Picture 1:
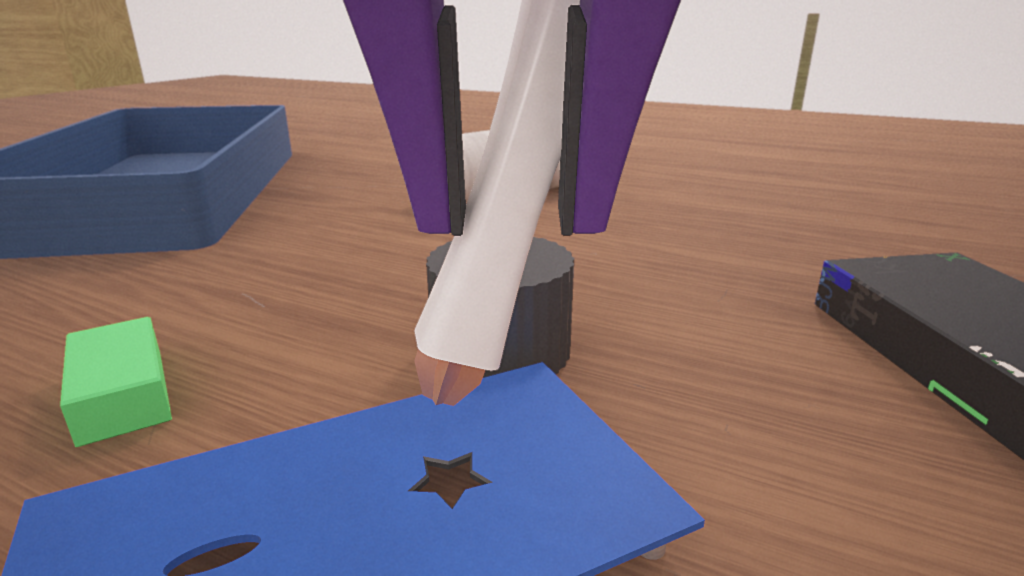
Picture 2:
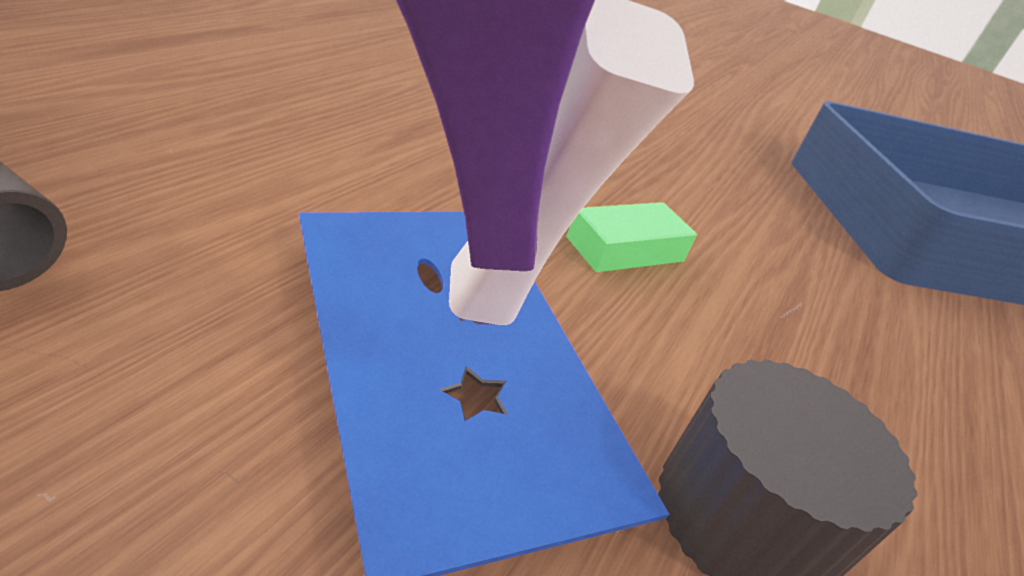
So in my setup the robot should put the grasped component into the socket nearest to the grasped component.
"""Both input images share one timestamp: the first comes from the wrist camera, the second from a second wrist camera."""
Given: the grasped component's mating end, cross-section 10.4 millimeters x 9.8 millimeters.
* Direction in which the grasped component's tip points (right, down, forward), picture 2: [-0.33, 0.48, 0.81]

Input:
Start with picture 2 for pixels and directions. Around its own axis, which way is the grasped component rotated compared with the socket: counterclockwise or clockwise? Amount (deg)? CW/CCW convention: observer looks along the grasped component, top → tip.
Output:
Clockwise, 14.7°
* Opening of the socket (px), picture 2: (477, 393)
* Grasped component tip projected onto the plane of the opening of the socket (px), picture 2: (452, 386)

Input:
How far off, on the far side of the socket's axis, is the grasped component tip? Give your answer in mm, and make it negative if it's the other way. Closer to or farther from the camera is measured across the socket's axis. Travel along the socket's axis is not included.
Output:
0.2
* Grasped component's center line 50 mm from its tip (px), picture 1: (549, 70)

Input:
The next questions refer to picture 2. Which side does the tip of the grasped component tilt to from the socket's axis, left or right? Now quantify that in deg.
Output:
Left, 10.3°

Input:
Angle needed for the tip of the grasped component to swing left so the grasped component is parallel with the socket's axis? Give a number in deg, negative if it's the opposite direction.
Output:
-10.3
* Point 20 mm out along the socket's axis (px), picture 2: (497, 319)
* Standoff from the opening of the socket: 19.8 mm
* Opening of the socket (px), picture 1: (449, 477)
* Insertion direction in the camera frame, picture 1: [0.00, 0.91, 0.41]
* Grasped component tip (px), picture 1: (439, 398)

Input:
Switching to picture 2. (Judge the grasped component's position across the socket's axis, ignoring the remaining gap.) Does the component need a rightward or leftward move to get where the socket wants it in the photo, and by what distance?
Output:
Rightward, 5.2 mm

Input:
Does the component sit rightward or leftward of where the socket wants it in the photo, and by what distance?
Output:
Leftward, 5.2 mm

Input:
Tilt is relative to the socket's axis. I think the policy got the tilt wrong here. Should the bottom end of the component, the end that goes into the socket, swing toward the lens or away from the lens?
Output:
toward
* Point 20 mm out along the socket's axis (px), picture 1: (444, 379)
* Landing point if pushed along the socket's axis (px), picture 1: (445, 498)
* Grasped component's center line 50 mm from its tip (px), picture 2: (592, 114)
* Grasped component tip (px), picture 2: (469, 312)
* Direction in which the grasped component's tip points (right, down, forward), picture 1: [-0.32, 0.92, 0.23]
